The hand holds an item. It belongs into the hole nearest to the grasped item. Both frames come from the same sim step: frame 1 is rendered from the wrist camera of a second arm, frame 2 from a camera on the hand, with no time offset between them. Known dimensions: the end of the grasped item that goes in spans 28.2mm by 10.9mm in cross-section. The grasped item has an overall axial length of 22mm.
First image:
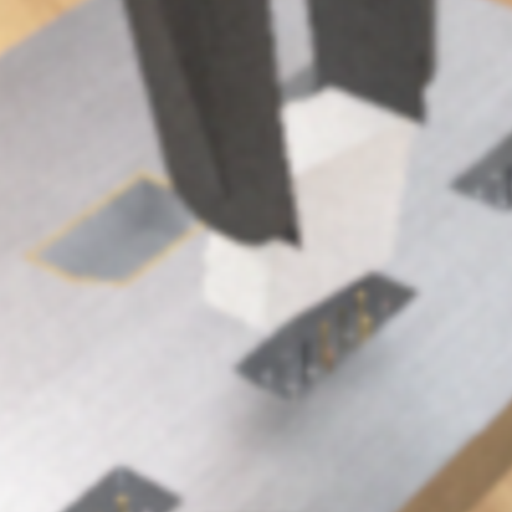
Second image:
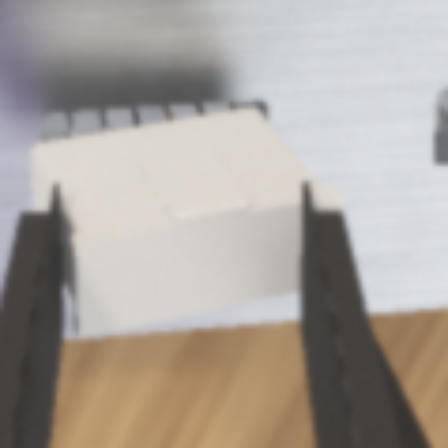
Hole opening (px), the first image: (327, 330)
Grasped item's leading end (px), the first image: (299, 278)
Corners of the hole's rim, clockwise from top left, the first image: (227, 370), (356, 261), (422, 292), (295, 404)
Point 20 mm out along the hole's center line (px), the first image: (325, 211)
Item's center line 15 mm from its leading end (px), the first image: (313, 177)
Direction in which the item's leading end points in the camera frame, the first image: [-0.12, 0.83, 0.54]
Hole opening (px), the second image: (156, 147)
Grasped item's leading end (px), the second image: (147, 164)
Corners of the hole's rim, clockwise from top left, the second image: (41, 114), (269, 99), (268, 178), (44, 194)
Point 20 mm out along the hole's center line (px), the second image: (177, 232)
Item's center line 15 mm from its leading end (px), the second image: (190, 230)
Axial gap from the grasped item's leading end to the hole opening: 9.1 mm
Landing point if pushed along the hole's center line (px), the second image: (139, 128)
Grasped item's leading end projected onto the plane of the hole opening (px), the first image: (301, 330)
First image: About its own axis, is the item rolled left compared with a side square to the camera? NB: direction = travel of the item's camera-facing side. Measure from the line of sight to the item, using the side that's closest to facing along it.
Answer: Yes
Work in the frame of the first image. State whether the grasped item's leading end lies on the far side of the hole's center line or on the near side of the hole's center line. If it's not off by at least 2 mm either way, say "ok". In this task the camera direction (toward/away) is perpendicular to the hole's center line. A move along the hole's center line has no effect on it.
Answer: ok
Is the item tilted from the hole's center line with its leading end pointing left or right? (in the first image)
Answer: Left
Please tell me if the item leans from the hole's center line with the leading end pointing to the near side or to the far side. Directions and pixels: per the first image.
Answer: Near side
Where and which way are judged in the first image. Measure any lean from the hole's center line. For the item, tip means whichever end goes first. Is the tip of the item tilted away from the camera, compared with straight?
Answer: No
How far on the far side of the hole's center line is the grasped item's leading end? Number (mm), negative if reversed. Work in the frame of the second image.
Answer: -3.1
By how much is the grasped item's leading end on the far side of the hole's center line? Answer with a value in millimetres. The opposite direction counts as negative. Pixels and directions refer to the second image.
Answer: -3.1
